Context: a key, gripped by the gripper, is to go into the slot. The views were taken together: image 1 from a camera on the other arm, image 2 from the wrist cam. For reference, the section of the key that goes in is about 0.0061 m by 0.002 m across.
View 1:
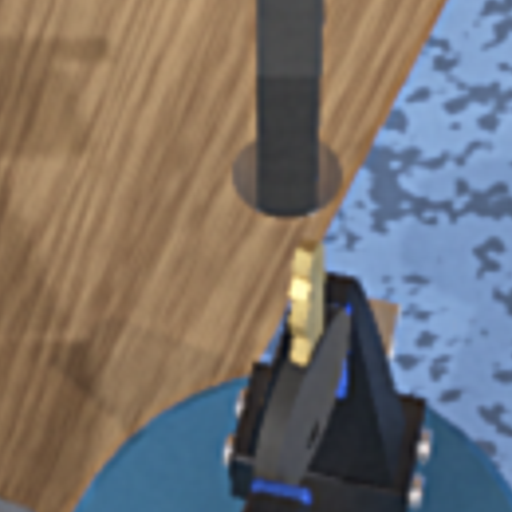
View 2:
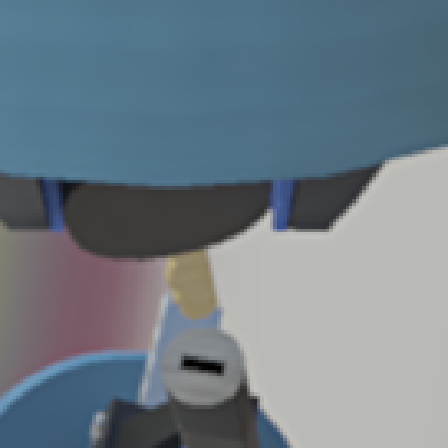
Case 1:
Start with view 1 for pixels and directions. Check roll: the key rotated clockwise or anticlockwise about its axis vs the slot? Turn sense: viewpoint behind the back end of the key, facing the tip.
Anticlockwise
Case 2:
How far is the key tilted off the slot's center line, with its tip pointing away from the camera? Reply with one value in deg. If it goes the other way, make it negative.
0
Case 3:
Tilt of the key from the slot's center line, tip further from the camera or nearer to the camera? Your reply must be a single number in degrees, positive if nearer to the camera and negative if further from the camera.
0
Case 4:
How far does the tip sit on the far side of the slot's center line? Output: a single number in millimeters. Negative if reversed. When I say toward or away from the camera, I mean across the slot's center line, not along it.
0.1
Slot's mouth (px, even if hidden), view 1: [287, 173]
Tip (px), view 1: [307, 245]
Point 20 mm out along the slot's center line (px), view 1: [285, 282]
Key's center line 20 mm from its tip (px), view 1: [305, 345]
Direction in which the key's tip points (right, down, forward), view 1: [0.01, -0.75, -0.66]
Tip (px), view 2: [197, 312]
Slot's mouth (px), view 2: [202, 365]
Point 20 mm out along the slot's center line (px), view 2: [188, 308]
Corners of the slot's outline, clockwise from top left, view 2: [182, 354], [226, 362], [223, 376], [179, 369]
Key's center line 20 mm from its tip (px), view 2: [180, 245]
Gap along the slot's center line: 12.9 mm
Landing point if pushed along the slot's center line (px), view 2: [206, 349]
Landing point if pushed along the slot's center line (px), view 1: [309, 173]
